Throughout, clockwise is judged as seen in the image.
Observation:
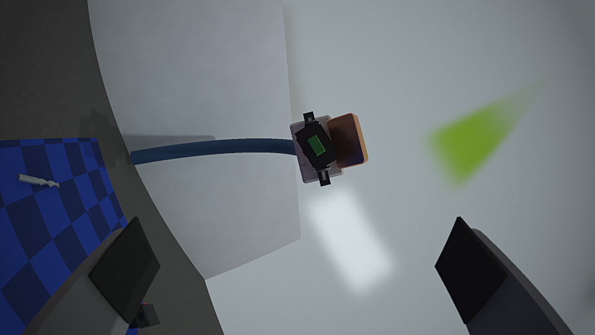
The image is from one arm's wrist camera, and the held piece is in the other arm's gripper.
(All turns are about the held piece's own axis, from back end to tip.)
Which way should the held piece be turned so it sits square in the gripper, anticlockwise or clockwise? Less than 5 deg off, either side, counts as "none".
clockwise

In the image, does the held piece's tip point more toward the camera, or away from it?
toward
